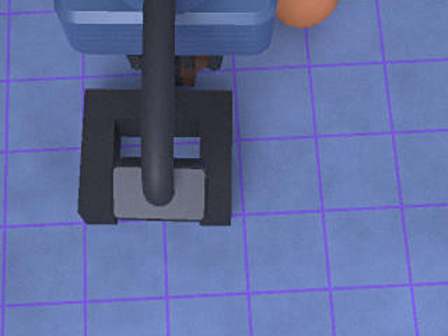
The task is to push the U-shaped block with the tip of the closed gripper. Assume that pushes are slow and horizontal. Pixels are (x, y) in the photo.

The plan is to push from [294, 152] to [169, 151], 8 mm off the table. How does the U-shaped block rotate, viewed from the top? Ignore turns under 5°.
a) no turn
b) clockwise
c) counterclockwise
a
